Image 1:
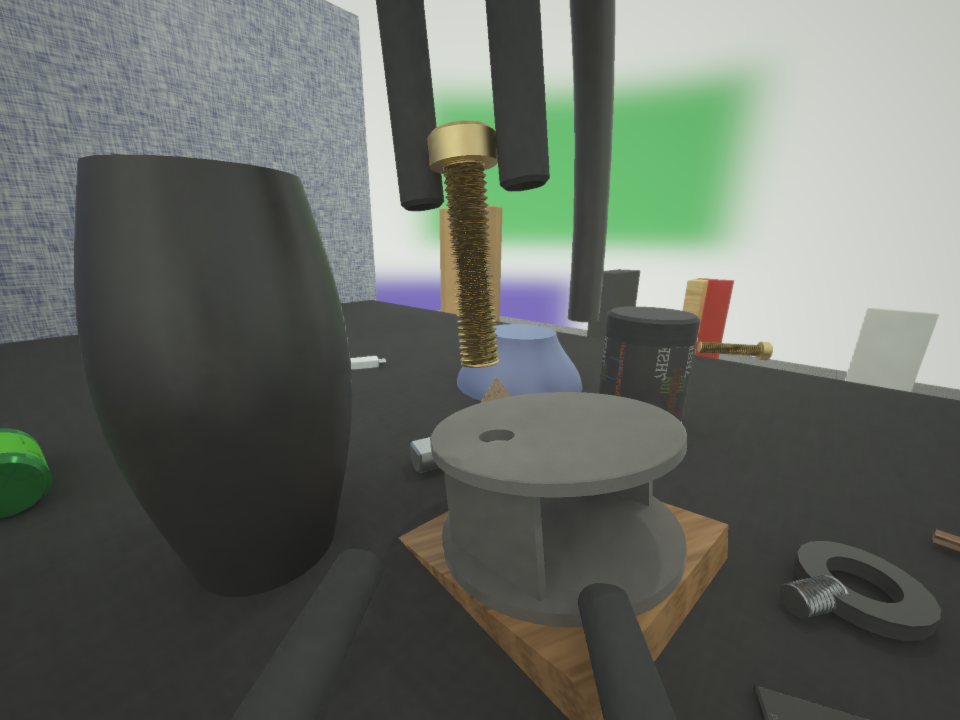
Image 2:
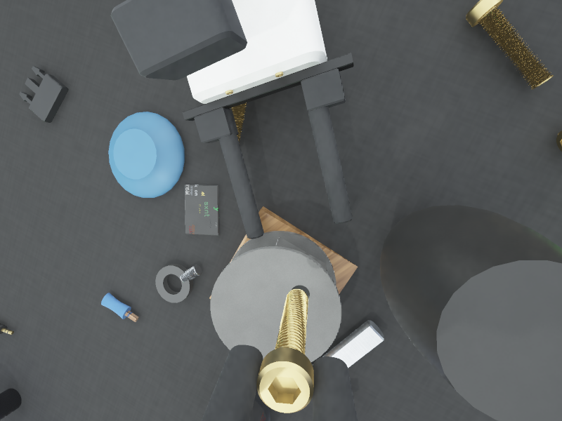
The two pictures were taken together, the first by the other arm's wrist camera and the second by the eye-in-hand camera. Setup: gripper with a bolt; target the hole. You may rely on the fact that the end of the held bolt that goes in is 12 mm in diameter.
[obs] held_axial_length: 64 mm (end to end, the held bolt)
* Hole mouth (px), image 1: [496, 435]
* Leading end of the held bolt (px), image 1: [480, 363]
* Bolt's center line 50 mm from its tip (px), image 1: [465, 187]
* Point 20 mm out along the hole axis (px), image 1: [491, 379]
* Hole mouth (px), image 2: [300, 294]
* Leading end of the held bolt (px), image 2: [297, 298]
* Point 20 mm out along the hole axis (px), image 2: [298, 310]
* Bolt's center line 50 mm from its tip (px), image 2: [288, 361]
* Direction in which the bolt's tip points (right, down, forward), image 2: [0.11, -0.14, 0.98]
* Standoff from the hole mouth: 28 mm
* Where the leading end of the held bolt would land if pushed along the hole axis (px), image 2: [299, 277]
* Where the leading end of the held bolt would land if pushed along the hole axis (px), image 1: [488, 449]

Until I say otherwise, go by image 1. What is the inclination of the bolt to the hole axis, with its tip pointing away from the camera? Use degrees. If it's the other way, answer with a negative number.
2

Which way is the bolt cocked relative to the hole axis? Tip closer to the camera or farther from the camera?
Farther

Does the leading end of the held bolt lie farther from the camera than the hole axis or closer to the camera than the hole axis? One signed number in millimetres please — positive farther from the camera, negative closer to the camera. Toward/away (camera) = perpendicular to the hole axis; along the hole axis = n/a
-11

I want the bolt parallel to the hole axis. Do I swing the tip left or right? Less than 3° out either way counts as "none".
none

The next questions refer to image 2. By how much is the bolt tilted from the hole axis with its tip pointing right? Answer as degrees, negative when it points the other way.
1
